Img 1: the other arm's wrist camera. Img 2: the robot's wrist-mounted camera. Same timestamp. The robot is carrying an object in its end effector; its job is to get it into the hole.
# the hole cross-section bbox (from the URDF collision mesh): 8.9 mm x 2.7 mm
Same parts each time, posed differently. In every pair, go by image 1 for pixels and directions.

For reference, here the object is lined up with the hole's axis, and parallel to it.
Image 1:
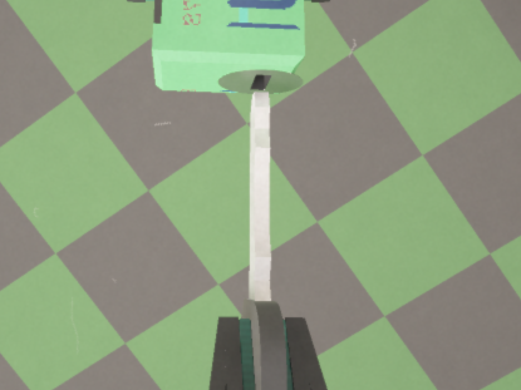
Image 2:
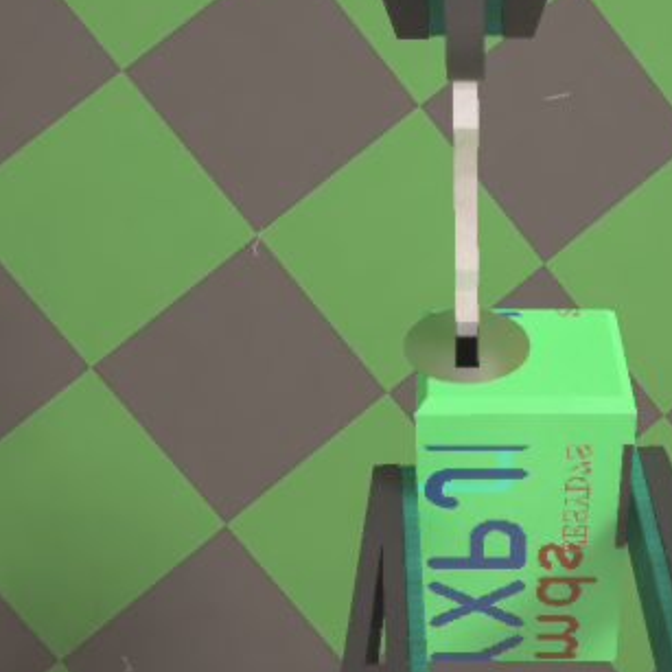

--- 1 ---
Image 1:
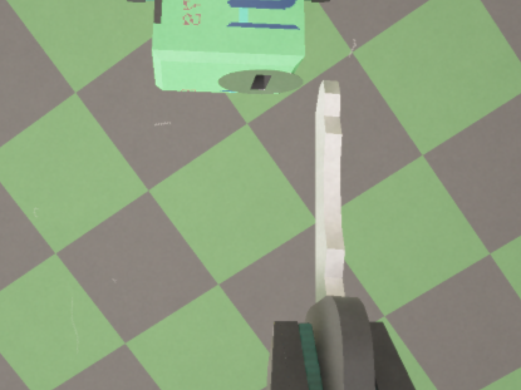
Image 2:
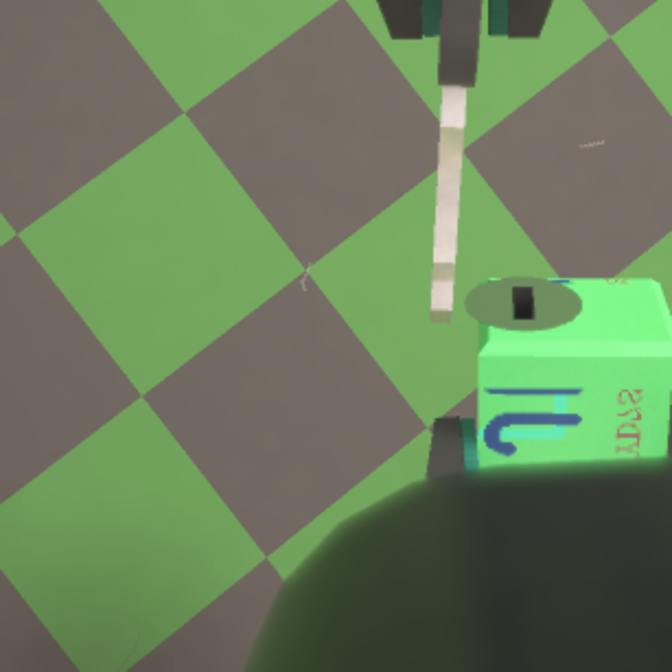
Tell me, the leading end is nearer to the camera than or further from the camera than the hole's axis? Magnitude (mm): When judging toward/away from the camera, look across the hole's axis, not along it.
Nearer, 6 mm

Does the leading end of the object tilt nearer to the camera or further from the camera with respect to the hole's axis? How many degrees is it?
Further, 11 degrees

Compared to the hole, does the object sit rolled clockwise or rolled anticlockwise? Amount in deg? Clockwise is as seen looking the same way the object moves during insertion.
Anticlockwise, 1 degree

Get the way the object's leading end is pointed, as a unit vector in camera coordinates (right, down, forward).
[0.06, -0.90, 0.44]

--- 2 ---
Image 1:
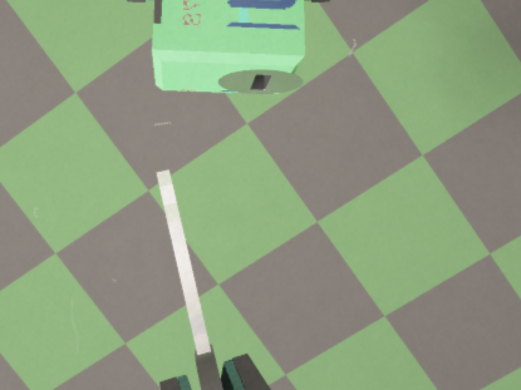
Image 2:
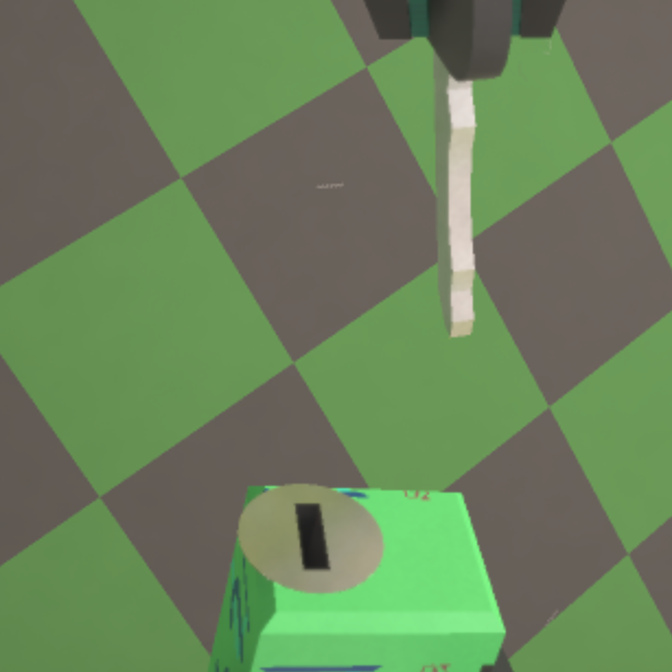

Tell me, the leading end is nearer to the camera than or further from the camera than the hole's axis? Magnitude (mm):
Further, 18 mm

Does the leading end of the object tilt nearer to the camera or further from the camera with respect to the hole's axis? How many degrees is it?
Nearer, 1 degree

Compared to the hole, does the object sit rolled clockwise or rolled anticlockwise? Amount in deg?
Anticlockwise, 1 degree

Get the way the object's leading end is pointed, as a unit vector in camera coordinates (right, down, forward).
[-0.25, -0.94, 0.22]

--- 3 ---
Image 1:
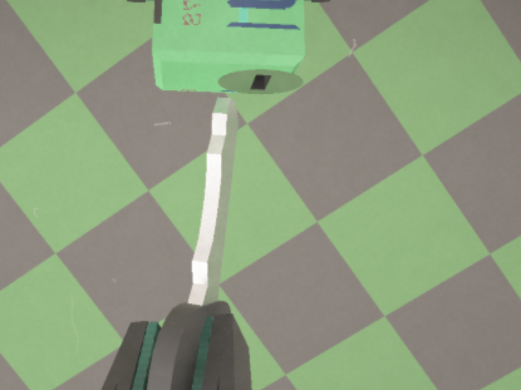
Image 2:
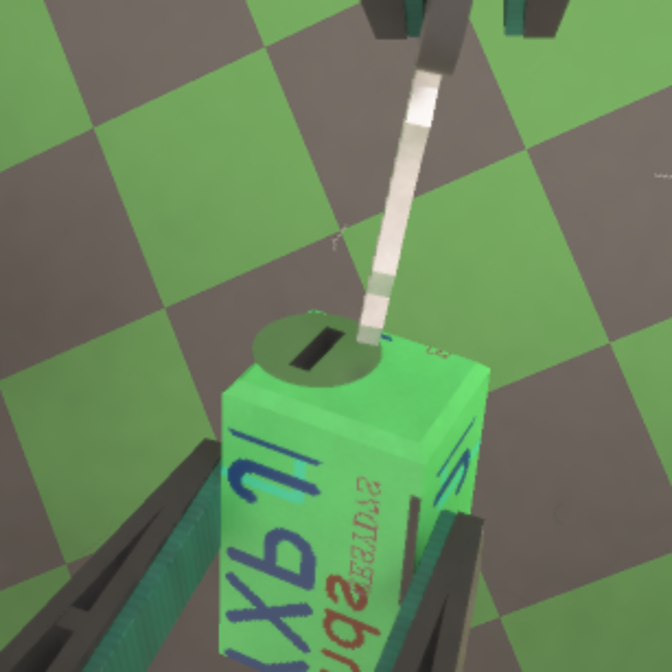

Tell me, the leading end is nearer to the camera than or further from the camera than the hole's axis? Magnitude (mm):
0 mm

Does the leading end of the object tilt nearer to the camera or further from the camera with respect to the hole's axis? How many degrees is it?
Nearer, 4 degrees

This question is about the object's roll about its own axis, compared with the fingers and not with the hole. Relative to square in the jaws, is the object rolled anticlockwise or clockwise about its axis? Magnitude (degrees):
Anticlockwise, 1 degree

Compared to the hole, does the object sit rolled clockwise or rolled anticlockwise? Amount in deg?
Anticlockwise, 22 degrees

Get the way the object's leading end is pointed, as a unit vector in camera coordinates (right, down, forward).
[0.12, -0.98, 0.18]
